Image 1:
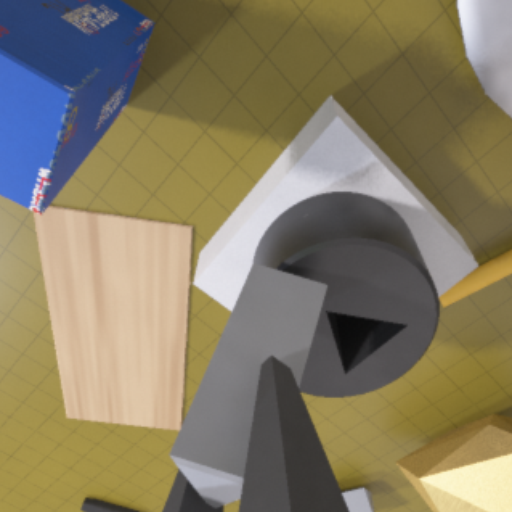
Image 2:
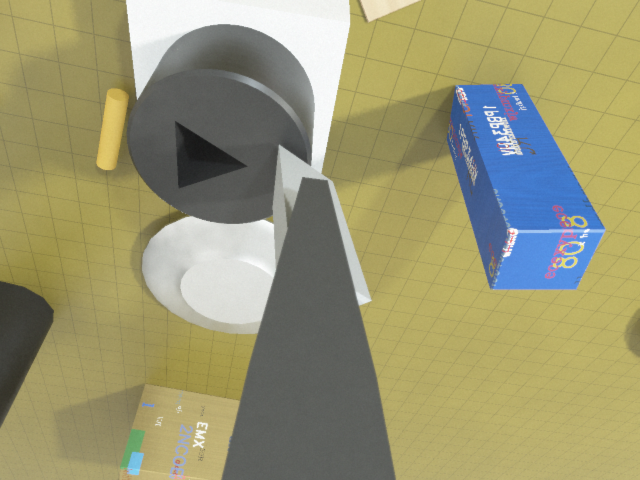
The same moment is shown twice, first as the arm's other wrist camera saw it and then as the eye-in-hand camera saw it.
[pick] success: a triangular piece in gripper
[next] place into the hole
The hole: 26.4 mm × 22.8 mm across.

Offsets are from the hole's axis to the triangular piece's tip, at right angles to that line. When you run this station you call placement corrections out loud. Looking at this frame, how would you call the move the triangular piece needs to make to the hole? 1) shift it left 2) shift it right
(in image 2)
1
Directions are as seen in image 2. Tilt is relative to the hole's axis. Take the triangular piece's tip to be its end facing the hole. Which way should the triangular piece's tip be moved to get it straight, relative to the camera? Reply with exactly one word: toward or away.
toward
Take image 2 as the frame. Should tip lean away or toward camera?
toward
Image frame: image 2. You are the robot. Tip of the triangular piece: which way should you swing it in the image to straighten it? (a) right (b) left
a
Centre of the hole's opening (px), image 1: (359, 338)
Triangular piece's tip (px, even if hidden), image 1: (286, 289)
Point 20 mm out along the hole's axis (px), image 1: (368, 379)
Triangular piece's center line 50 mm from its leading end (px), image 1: (238, 426)
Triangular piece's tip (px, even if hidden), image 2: (294, 177)
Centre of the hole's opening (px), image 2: (200, 159)
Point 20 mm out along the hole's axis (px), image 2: (187, 199)
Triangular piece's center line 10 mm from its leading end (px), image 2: (296, 189)
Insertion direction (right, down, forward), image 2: [0.02, -0.69, 0.72]
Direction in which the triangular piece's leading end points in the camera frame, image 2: [-0.10, -0.49, 0.87]
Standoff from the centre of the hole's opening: 3.5 mm
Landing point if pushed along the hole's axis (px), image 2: (295, 170)
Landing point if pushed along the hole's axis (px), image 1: (286, 282)
